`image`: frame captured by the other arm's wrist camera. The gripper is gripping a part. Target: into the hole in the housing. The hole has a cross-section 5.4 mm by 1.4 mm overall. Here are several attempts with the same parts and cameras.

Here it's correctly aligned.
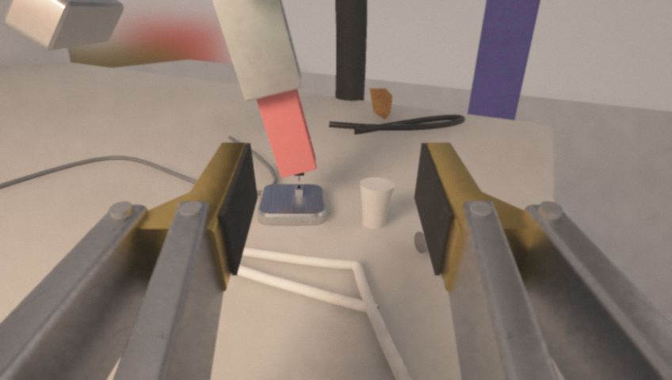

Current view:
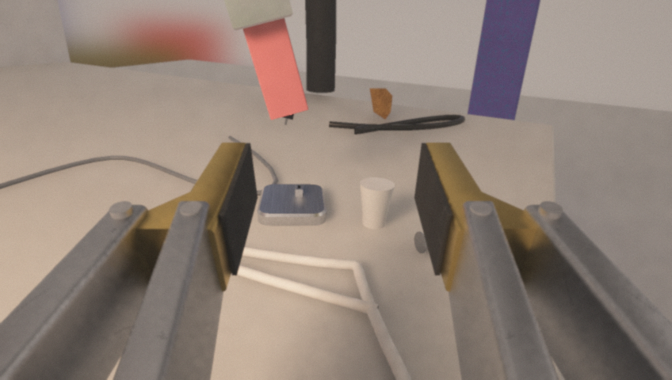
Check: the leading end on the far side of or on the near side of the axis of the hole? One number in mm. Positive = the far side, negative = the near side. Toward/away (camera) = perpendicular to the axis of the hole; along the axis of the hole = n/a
3.2
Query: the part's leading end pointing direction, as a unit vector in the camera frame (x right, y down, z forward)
[-0.27, 0.89, 0.37]

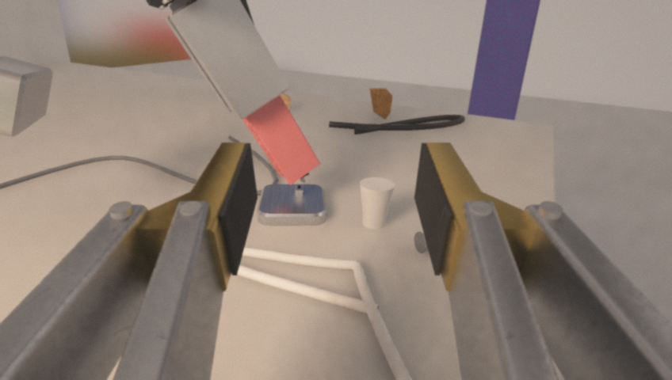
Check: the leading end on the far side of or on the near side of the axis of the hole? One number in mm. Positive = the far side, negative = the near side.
-1.9
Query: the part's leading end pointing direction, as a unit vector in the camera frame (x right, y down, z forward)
[0.22, 0.88, 0.41]
